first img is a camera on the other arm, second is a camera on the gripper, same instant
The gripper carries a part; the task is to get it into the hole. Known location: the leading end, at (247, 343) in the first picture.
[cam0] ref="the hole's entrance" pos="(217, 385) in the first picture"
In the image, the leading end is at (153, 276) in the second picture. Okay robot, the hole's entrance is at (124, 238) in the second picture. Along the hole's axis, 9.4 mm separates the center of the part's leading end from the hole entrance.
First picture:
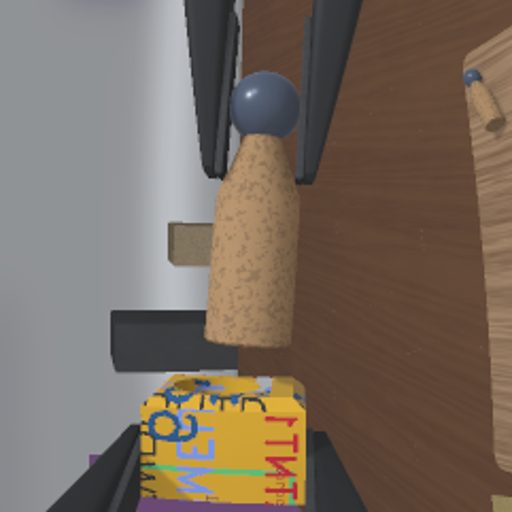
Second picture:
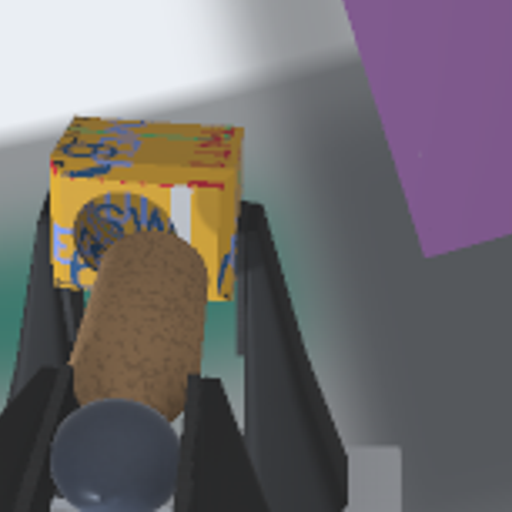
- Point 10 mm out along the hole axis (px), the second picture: (113, 267)
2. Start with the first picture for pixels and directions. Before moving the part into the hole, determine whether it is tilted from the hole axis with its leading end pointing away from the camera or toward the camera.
Toward
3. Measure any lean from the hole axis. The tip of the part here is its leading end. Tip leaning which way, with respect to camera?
Toward the camera.
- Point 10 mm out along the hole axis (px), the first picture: (217, 338)
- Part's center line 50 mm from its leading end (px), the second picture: (115, 466)
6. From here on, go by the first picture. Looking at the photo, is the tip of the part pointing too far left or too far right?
It's pointing too far left.
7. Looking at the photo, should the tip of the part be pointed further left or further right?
It should be pointed further right.
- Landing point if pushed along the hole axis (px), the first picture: (247, 388)
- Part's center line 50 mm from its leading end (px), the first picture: (265, 102)
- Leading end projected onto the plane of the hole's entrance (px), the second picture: (162, 249)
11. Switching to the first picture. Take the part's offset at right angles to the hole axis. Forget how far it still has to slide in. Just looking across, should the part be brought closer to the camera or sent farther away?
farther away
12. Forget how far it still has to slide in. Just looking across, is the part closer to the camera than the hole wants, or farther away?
closer
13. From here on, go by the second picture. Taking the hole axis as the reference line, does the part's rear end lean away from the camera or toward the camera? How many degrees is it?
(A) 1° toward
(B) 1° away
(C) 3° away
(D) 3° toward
D
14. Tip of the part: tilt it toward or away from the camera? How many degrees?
Toward, 3°
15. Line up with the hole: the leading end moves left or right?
Left
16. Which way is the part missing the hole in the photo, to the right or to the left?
It's missing it to the right.
